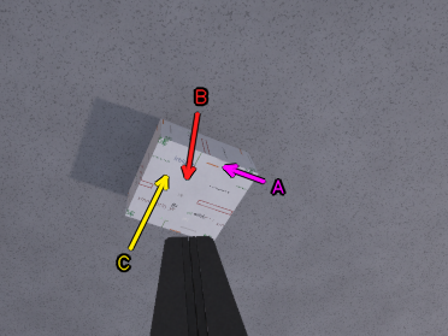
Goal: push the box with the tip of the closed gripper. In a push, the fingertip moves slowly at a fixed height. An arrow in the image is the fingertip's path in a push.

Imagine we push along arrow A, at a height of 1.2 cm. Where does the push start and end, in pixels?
From (263, 181) to (225, 167)

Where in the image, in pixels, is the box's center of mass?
(187, 183)

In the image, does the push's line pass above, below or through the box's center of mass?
Above it

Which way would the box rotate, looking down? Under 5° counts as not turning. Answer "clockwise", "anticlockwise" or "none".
anticlockwise
